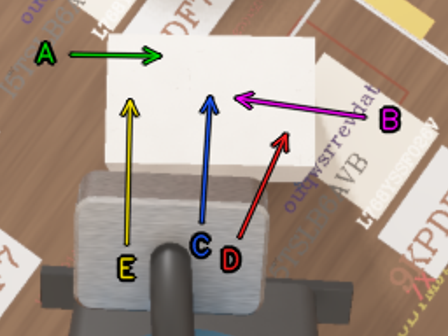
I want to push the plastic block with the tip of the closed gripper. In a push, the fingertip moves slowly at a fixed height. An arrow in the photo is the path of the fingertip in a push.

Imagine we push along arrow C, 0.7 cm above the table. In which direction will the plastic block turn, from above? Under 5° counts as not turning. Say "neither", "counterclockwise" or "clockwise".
neither

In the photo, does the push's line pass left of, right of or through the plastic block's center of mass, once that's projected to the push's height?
Through it

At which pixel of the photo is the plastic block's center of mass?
(209, 111)

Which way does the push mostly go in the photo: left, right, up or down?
up

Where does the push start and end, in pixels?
From (201, 222) to (210, 98)
